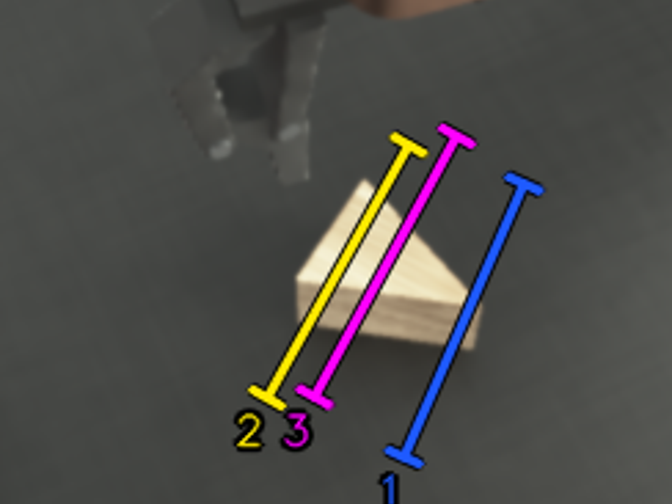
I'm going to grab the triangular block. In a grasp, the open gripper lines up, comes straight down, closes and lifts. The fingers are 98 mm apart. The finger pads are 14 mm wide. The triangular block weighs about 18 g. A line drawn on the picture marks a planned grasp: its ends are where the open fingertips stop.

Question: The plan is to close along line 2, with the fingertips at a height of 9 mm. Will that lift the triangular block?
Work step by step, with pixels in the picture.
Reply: Open fingertips: [267, 397] and [408, 145]
Way in: clear.
The fingers overlap it by 20 mm from their tips.
Width at the pads: 38 mm
Once gripped, the pads press on it head-on.
Weight: about 18 g
Center of mass: [378, 277], 14 mm horizontally from the middle of where it's gripped
The pads can hold that.
Answer: Yes
